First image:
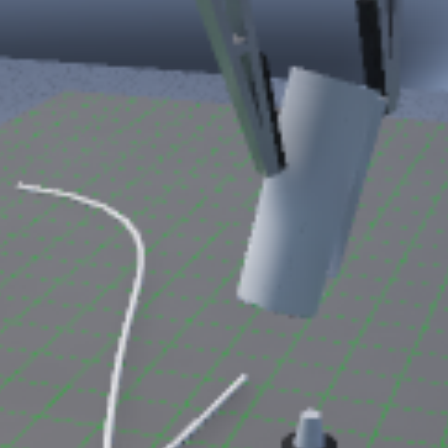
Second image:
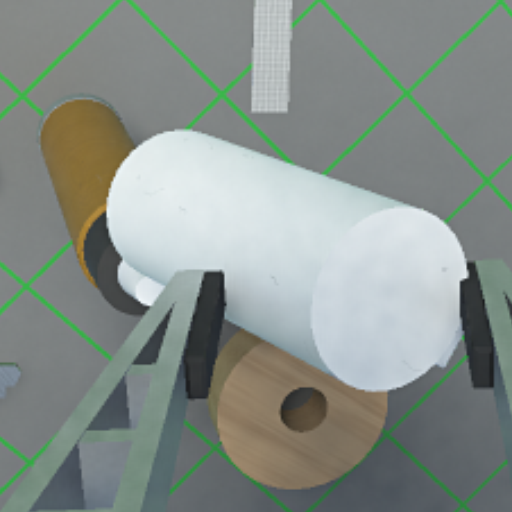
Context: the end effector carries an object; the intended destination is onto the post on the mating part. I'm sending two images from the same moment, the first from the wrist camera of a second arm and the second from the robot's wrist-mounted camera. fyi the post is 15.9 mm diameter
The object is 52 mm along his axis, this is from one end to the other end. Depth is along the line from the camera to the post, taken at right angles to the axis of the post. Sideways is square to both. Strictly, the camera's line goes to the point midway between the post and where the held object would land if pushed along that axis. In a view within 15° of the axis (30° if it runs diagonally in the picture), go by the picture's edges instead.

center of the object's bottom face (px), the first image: (277, 304)
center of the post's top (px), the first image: (310, 414)
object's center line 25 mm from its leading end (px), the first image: (304, 201)
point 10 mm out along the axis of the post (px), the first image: (312, 377)
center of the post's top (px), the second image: (151, 290)
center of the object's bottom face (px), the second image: (177, 205)
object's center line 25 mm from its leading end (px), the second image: (269, 246)
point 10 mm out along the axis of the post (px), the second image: (161, 313)
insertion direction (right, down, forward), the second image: [-0.31, -0.31, 0.90]
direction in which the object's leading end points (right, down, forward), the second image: [-0.58, -0.23, 0.78]
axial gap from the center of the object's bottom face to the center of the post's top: 21.3 mm
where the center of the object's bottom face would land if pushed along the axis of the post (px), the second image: (153, 166)
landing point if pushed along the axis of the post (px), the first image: (275, 382)

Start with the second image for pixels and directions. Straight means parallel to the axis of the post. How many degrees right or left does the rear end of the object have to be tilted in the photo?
17.2° left.

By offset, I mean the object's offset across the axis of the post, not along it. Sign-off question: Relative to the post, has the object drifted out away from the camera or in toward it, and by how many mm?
In toward the camera, 17.5 mm
